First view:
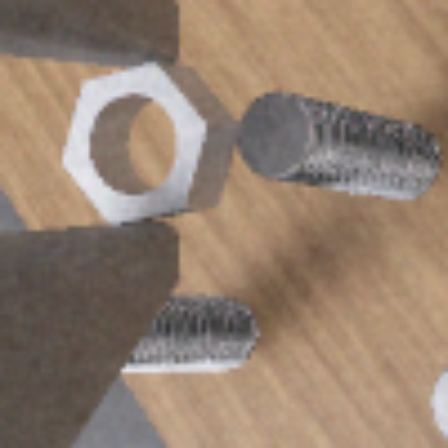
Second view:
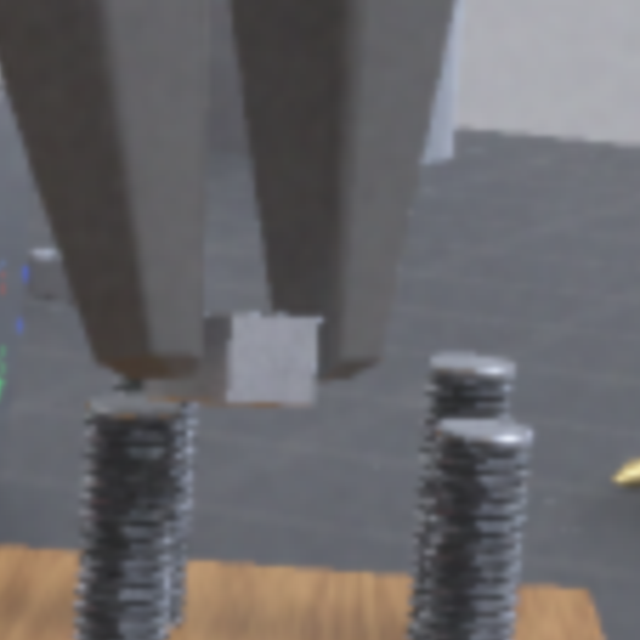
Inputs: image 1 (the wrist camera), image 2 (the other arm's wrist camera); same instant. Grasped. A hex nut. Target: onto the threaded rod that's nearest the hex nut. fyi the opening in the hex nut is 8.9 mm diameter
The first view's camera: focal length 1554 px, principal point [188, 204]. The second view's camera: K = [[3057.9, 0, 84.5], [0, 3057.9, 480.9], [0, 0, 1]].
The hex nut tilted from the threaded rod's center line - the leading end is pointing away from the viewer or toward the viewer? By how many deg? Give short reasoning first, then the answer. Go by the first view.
If it were straight, the hex nut would be seen about 36° from end-on
It's seen about 29° from end-on
Its tail end leans 36 - 29 = 7° toward the viewer, so its leading end points away from the viewer
=> away, 7 deg
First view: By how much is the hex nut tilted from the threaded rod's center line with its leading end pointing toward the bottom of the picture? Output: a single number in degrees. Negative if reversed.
-5
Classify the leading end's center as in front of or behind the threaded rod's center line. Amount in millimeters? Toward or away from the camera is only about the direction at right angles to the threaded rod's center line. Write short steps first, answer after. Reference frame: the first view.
The first view: leading end at [171, 144], threaded rod at [273, 134]
The second view: leading end at [230, 401], threaded rod at [134, 402]
Let g be the gap along the axis, d the offset away from the first view's camera, and s the offset downward in the first view
s ≈ 2.6 mm
In the first view it looks 8.8 mm out along the axis: 0.53 g + 0.85 d - 0.02 s = 8.8
In the second view it looks 0.5 mm out along the axis: 0.98 g - 0.16 d + 0.11 s = 0.5
Solving: g = 1.7 mm, d = 9.3 mm
=> behind, 9.3 mm
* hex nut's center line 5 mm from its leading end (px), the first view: [143, 144]
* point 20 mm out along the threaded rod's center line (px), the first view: [136, 106]
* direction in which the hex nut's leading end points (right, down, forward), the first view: [0.48, -0.03, 0.88]
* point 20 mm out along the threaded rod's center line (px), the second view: [149, 151]
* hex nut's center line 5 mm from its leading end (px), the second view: [234, 337]
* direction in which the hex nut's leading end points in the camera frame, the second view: [-0.05, 1.00, 0.07]
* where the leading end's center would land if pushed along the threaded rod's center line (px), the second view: [229, 423]
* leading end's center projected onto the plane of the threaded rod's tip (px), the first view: [182, 146]
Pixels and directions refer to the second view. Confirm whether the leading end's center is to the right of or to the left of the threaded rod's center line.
right
